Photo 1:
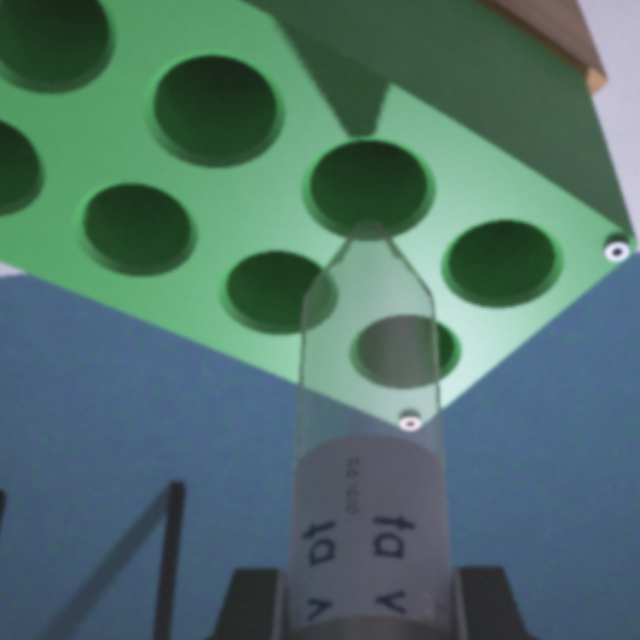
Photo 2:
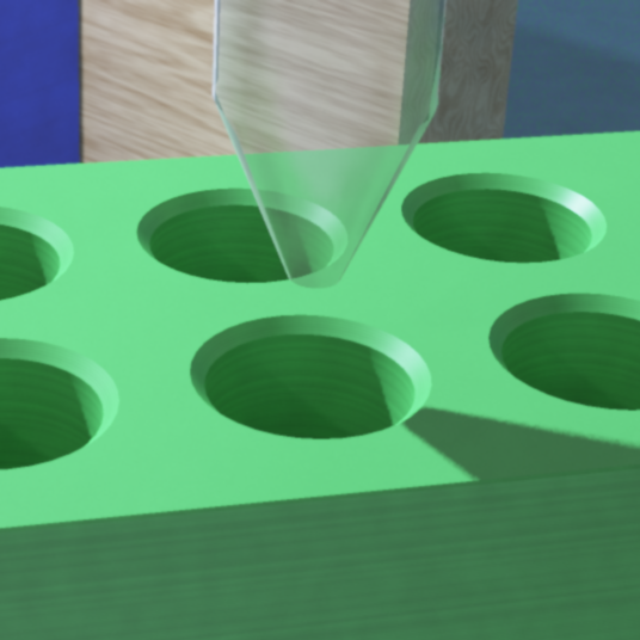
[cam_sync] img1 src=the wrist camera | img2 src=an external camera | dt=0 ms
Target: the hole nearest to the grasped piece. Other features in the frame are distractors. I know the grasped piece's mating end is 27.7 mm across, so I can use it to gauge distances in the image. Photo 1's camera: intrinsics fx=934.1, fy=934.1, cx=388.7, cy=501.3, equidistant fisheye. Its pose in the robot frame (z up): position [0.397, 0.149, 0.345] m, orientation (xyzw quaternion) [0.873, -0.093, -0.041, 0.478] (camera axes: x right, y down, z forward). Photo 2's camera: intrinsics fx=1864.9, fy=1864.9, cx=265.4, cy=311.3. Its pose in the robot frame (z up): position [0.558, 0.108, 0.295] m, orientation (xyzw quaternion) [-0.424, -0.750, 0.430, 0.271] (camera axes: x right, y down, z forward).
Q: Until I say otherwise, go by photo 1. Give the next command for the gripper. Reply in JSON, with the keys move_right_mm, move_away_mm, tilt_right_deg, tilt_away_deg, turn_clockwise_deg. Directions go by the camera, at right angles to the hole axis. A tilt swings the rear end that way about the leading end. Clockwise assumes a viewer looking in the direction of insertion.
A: {"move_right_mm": -0.1, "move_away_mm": -0.2, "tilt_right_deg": 0, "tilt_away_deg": 0, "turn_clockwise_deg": 0}
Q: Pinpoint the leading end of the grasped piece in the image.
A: [369, 231]
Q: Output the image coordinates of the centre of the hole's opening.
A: [368, 191]
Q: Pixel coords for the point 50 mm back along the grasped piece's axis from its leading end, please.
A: [369, 402]
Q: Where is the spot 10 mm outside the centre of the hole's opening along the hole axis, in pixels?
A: [368, 217]
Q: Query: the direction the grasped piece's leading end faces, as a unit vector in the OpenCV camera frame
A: [-0.01, -0.85, 0.53]
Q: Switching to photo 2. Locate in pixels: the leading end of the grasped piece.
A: [314, 276]
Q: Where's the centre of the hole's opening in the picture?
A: [310, 373]
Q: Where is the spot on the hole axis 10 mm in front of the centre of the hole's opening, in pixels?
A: [314, 308]
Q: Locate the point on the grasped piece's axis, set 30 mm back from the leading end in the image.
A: [327, 57]
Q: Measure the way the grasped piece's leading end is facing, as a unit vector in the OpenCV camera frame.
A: [-0.04, 0.88, 0.48]
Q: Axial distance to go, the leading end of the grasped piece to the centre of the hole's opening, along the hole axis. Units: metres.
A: 0.0147 m
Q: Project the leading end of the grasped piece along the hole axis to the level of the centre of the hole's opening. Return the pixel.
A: [308, 373]
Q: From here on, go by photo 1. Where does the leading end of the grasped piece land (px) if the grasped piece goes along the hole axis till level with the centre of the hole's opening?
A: [369, 192]
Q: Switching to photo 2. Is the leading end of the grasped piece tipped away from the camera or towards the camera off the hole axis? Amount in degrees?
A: Towards, 1°
